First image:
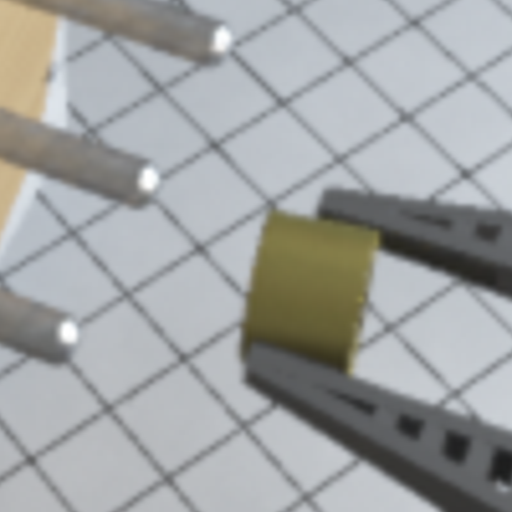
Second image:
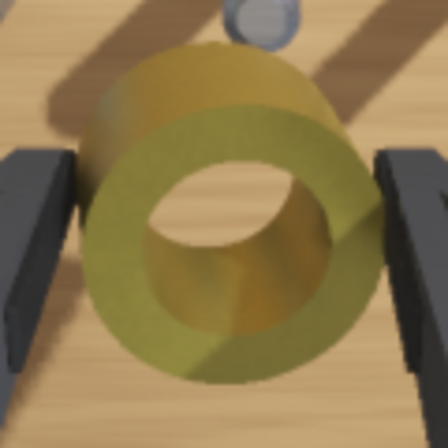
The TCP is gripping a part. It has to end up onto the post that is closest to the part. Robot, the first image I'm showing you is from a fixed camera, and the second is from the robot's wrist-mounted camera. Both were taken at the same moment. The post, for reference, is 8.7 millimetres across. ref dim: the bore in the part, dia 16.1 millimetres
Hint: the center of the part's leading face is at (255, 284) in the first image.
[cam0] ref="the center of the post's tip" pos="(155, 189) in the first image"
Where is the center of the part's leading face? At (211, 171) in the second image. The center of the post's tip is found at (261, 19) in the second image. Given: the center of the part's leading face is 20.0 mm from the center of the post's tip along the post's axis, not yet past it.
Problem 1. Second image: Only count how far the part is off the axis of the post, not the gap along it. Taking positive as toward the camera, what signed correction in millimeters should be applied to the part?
+10 mm
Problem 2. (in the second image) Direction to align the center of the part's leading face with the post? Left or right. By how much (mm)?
right, 4 mm
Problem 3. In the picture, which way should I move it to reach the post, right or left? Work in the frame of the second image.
right
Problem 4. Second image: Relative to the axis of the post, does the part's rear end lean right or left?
right
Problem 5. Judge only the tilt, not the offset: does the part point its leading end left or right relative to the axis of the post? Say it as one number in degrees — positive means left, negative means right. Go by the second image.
+9
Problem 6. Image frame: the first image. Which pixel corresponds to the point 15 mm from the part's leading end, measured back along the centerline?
(344, 304)
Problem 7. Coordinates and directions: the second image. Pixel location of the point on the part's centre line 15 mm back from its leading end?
(232, 235)
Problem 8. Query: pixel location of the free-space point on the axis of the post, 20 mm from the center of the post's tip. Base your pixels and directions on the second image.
(261, 76)
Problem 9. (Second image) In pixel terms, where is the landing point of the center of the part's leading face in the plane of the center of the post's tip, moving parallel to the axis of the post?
(217, 104)
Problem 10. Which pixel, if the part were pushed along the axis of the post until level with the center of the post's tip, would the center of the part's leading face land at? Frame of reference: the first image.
(144, 244)
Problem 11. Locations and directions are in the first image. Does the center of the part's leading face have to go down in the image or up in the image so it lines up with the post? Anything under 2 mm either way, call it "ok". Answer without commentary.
up
